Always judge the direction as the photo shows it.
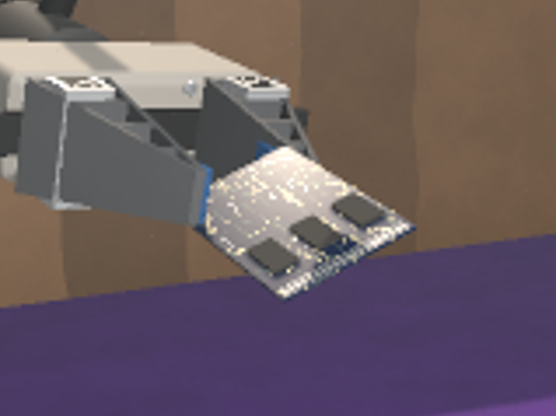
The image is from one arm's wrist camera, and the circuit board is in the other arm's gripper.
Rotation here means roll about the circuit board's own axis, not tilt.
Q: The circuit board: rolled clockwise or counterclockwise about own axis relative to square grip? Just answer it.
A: Counterclockwise
